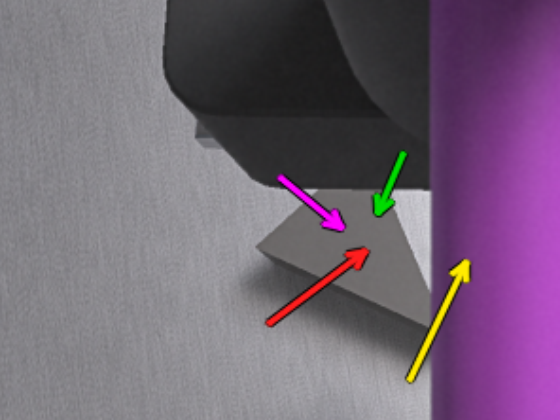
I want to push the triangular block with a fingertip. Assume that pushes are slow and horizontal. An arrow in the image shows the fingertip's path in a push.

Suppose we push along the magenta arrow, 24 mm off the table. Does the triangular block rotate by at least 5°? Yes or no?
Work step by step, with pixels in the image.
The push goes from (280, 177) to (341, 227).
In the image, it goes mostly right.
The center of mass is at (362, 250). Projected to the push's height, it's at (359, 246).
The push's line passes through the center of mass.
Pushing right, through the center of mass, slides it with almost no turn.
Answer: No
